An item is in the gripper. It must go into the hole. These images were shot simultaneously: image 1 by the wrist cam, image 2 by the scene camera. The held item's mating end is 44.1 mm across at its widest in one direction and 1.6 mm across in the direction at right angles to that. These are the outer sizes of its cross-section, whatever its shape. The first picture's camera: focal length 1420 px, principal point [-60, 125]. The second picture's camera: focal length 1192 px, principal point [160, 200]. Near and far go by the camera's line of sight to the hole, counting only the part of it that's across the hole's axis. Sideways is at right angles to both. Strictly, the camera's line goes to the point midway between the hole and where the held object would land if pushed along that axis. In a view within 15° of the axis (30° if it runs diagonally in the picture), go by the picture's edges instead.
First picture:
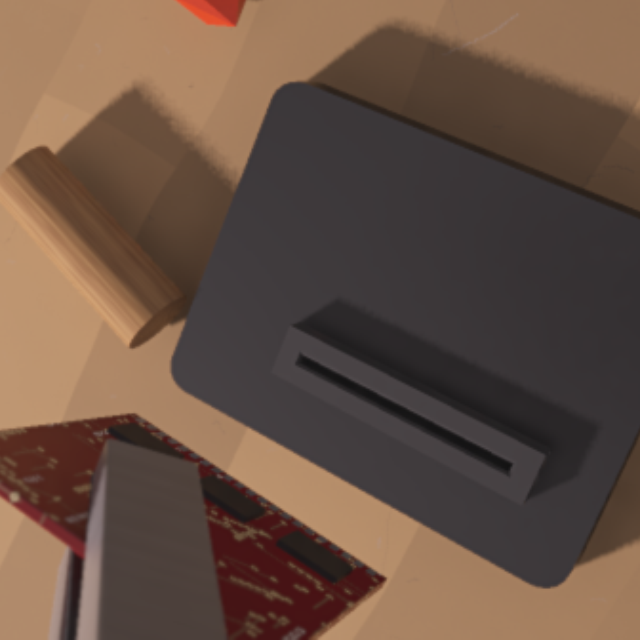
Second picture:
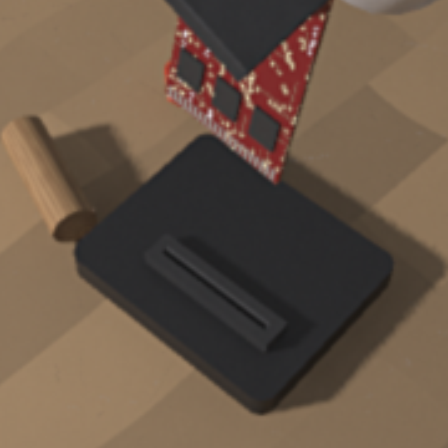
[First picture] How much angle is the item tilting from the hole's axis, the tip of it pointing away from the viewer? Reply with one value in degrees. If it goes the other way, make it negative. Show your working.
If it were straight, the item would be seen about 27° from end-on
It's seen about 17° from end-on
Its tail end leans 27 - 17 = 10° toward the viewer, so its tip points away from the viewer
Answer: +10
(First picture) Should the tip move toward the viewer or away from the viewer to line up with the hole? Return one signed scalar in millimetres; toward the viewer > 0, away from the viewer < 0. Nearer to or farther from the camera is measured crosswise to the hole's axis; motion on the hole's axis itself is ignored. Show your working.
The first picture: tip at [253, 496], hole at [400, 411]
The second picture: tip at [220, 136], hole at [214, 287]
Let g be the gap along the axis, d the offset away from the first picture's camera, and s the offset downward in the first picture
s ≈ -1.0 mm
In the first picture it looks 25.4 mm out along the axis: 0.35 g + 0.94 d = 25.4
In the second picture it looks 42.1 mm out along the axis: 0.52 g - 0.26 d - 0.81 s = 42.1
Solving: g = 78.3 mm, d = -2.1 mm
Answer: -2.1
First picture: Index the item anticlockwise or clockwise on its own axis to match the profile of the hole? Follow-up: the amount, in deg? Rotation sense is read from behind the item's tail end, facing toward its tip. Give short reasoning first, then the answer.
Across its tip, its midline runs from [134, 418] to [383, 581]
Matched to the hole, that would run from [130, 426] to [387, 572]
So it's rolled about 4° clockwise
Answer: anticlockwise, 4 deg
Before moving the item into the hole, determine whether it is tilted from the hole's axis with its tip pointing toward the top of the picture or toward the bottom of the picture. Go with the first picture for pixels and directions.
down
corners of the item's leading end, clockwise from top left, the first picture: [137, 413], [385, 576], [380, 586], [132, 422]
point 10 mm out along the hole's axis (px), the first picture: [385, 421]
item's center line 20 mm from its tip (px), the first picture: [214, 509]
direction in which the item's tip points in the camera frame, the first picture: [0.46, 0.13, 0.88]
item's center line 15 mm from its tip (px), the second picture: [229, 98]
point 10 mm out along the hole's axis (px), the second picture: [214, 271]
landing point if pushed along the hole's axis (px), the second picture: [219, 283]
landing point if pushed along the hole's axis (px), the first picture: [405, 402]
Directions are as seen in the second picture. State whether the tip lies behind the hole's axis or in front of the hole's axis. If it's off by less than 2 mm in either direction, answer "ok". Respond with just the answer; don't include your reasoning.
ok
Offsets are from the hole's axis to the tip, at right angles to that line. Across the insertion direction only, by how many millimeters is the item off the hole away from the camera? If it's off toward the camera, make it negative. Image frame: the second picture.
+1.6 mm
